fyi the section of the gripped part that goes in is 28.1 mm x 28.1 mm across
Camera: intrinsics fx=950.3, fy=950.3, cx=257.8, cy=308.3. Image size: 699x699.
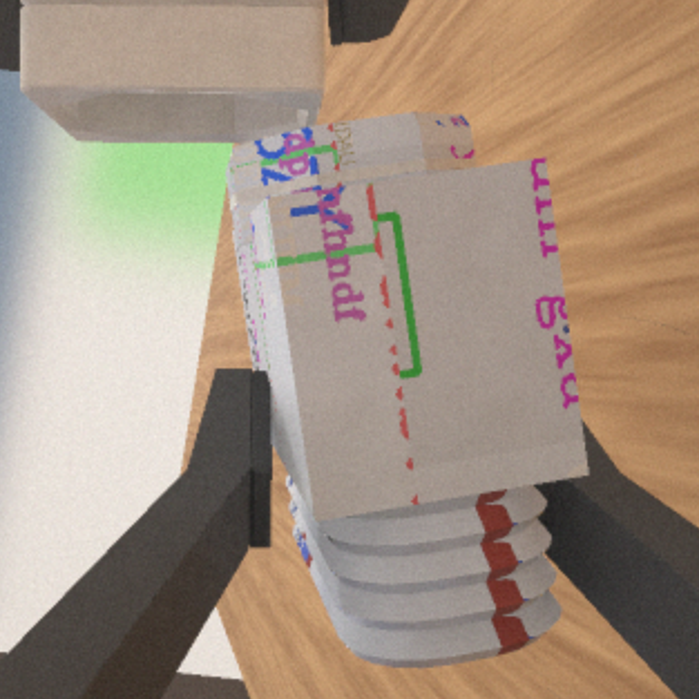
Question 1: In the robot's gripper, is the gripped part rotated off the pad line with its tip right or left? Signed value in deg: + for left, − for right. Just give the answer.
9
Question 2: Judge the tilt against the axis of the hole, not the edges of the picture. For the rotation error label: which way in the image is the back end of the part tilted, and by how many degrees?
Right, 9°
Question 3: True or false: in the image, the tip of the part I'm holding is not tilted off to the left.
False
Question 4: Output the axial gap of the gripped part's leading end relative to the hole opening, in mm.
2.4 mm
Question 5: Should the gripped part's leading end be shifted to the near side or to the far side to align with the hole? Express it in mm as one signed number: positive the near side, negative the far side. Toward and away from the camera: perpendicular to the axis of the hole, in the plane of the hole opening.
-2.6
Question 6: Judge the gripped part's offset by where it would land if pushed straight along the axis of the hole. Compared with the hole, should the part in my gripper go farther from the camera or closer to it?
It should go farther from the camera.
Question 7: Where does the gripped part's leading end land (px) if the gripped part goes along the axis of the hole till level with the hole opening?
(341, 117)
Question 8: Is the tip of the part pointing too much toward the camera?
Yes
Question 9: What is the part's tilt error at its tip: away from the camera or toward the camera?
The tip is off by 2° toward the camera.
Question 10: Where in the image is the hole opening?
(183, 120)
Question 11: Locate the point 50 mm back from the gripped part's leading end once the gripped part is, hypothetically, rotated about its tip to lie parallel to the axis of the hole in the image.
(337, 552)
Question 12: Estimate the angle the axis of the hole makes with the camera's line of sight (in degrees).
79 degrees
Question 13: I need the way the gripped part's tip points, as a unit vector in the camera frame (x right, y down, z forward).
[-0.15, -0.99, -0.04]
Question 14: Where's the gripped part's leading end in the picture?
(341, 137)
